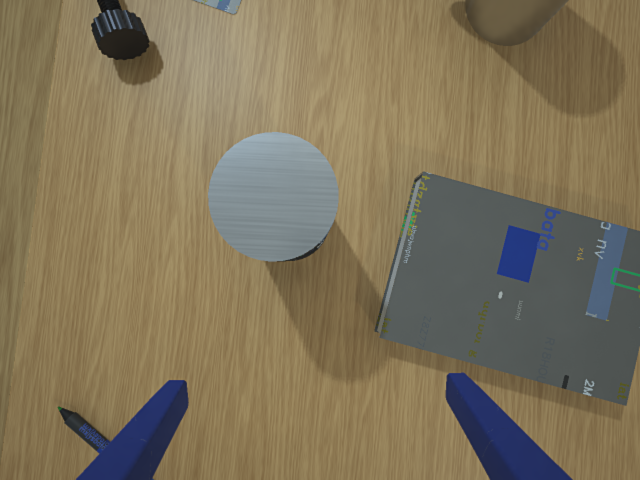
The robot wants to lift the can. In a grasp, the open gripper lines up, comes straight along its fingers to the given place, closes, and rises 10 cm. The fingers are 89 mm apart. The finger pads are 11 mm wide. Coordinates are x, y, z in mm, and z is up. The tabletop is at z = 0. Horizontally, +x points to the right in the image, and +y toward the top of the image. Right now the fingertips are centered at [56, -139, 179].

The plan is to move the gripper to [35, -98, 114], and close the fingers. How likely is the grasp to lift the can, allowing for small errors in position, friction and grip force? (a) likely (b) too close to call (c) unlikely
c

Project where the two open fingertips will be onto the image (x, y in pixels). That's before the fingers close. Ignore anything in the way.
[190, 268] and [361, 265]
